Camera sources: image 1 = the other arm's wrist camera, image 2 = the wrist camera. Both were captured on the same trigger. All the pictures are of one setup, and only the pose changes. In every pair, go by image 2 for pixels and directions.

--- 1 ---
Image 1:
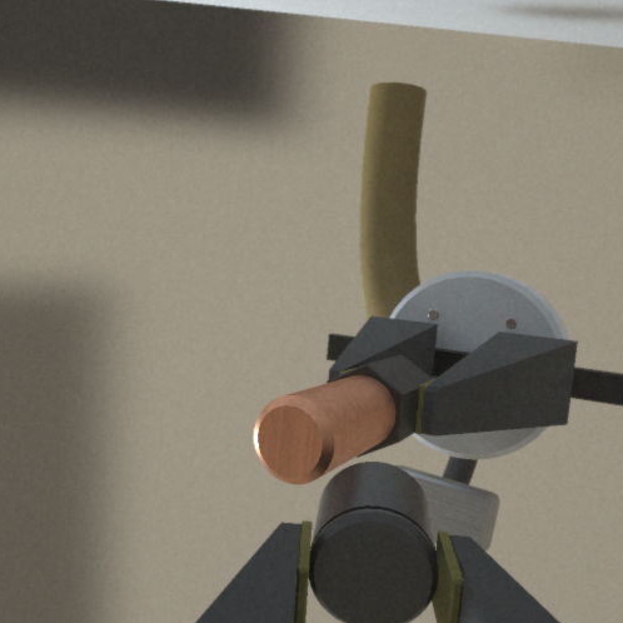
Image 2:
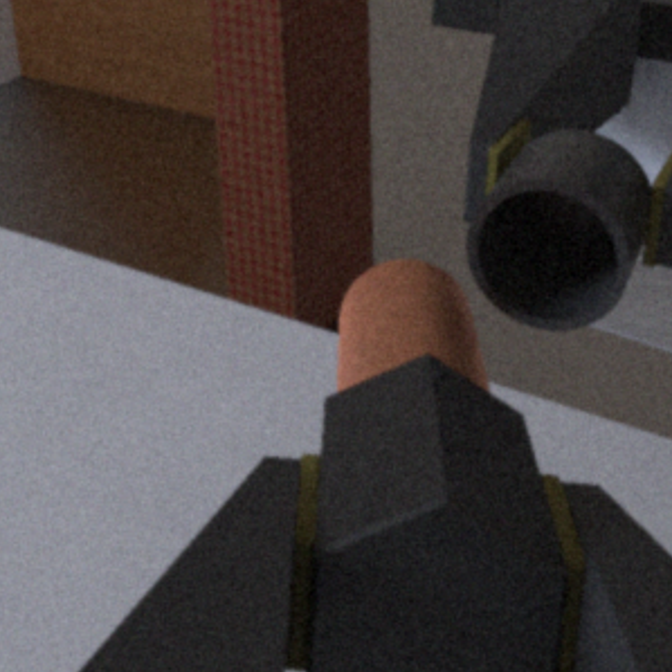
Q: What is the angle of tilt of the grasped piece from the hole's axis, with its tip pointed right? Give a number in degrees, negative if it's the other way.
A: -20
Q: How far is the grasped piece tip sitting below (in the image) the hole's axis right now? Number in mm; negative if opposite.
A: 12
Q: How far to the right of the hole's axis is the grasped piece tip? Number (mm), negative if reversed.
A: -19

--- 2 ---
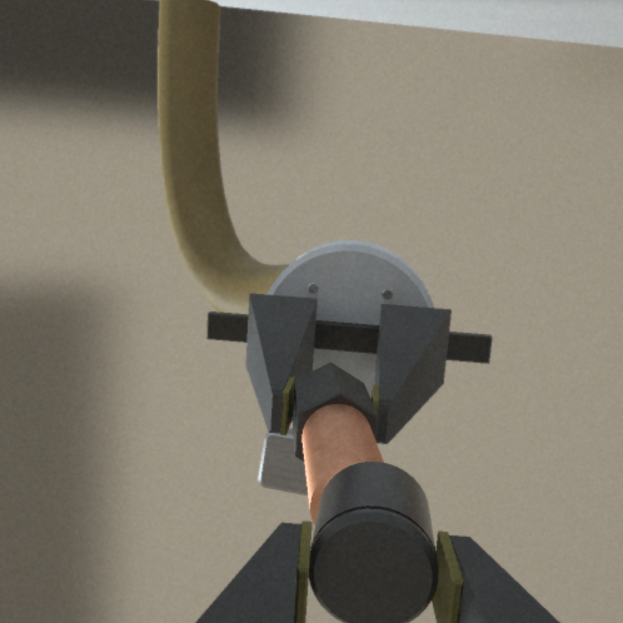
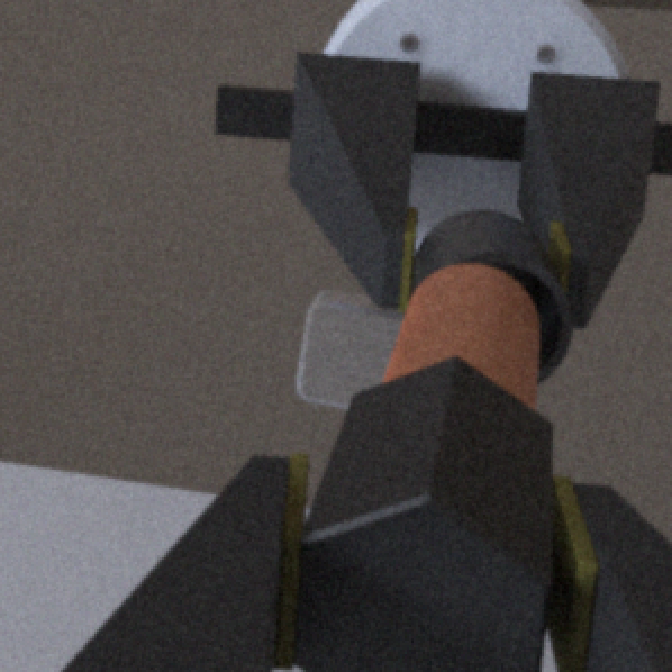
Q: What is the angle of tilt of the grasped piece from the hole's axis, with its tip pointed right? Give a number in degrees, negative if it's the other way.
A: 8
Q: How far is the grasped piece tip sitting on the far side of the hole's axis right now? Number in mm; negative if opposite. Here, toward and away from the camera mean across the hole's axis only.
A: -3
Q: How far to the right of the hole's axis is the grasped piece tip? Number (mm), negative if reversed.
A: -3
